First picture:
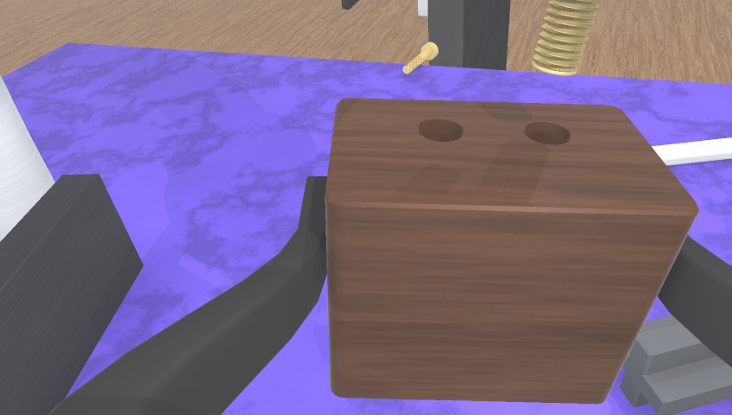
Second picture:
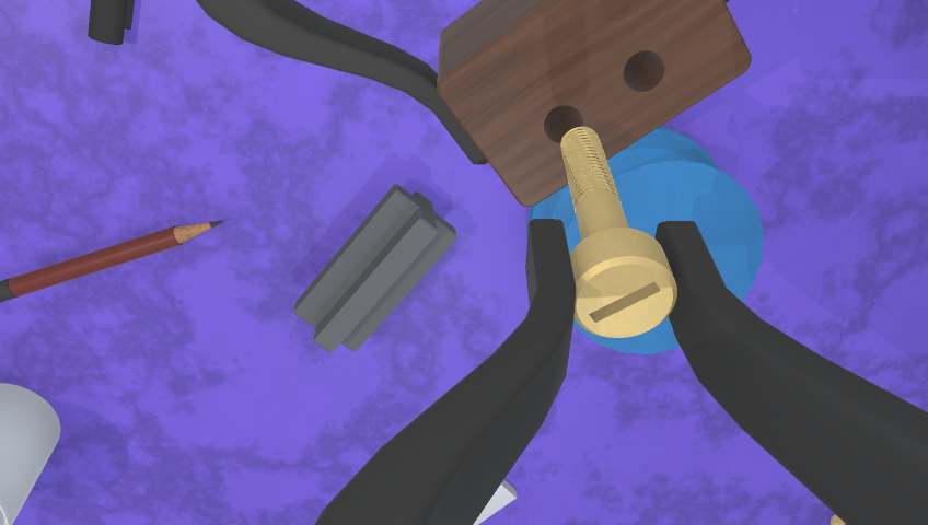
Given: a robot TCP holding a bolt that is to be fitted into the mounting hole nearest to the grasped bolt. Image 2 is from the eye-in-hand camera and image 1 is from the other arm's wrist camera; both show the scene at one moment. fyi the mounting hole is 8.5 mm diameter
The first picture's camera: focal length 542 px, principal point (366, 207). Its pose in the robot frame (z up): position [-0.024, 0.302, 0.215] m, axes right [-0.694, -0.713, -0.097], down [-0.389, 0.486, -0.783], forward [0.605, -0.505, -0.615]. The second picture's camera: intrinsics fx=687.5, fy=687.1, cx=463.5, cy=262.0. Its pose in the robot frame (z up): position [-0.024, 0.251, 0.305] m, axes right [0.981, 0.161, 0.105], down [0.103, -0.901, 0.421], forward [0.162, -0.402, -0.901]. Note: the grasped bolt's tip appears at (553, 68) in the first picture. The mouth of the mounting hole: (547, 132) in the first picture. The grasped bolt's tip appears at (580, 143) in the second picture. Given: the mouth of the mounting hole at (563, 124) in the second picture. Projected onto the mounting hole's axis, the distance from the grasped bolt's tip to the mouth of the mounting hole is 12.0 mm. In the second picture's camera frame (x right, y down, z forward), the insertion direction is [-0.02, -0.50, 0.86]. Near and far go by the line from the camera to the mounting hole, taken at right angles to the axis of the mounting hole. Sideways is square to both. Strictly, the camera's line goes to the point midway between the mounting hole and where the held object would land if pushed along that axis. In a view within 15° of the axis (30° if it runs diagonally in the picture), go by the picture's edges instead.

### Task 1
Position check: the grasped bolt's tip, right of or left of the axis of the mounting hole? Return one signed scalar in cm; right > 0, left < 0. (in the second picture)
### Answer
0.1
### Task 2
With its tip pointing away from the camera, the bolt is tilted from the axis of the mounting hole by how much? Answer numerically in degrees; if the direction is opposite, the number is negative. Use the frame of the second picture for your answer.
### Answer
-5
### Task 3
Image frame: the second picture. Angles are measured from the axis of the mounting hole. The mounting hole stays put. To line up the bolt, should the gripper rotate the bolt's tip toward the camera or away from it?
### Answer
Rotate the tip 5° away from the camera.
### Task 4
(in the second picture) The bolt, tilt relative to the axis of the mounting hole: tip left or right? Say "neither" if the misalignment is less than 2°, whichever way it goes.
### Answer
right
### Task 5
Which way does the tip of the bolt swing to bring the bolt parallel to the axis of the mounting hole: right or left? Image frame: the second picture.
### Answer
left
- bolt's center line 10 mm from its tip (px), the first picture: (572, 7)
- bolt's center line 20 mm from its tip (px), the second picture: (594, 195)
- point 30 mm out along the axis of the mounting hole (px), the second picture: (588, 180)
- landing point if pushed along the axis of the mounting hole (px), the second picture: (570, 124)
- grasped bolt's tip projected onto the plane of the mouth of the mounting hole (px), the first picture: (538, 130)
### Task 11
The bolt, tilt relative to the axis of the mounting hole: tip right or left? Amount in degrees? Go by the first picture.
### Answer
3° left
